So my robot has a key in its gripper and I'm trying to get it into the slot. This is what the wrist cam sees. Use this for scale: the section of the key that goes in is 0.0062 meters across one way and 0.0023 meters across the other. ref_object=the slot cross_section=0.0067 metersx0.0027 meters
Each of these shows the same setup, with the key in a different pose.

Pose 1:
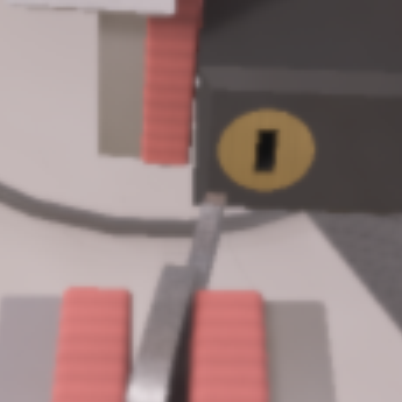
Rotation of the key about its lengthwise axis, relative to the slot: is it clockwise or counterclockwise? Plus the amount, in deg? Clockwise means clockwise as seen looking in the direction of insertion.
0.0°
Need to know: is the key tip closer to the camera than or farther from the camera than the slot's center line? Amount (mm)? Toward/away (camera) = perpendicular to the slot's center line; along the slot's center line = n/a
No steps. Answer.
Closer, 3 mm
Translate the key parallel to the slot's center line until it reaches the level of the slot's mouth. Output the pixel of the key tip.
[218, 134]

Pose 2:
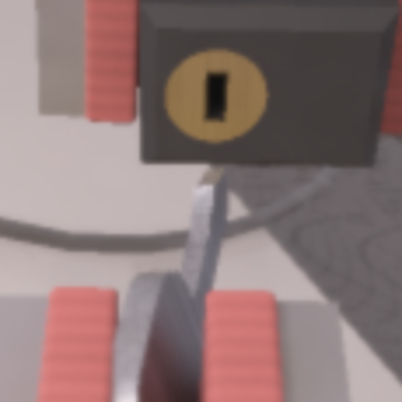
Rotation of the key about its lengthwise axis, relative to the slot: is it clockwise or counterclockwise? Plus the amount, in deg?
Counterclockwise, 16.4°
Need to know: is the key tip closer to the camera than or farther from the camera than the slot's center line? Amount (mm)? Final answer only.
Farther, 4 mm
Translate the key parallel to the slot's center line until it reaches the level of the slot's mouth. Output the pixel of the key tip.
[215, 128]

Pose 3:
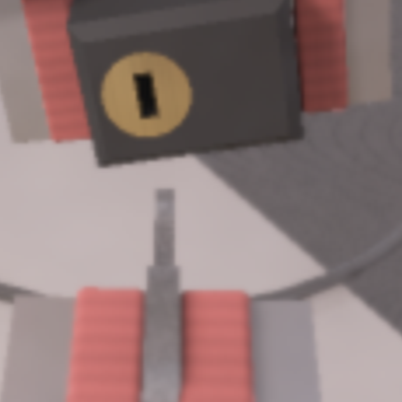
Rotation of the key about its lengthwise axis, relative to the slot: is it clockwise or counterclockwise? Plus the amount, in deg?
Clockwise, 10.8°
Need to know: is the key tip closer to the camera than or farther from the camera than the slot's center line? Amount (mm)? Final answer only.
0 mm
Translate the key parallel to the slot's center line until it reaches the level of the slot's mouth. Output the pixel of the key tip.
[173, 96]

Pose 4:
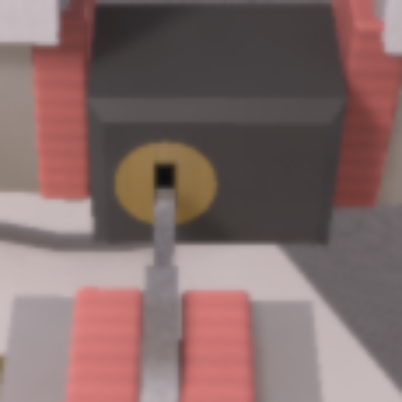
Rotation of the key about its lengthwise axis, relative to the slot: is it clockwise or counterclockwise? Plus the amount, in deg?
0.0°
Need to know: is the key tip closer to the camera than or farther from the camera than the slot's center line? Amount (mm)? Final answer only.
0 mm
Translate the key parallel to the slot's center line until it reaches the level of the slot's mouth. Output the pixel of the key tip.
[165, 185]
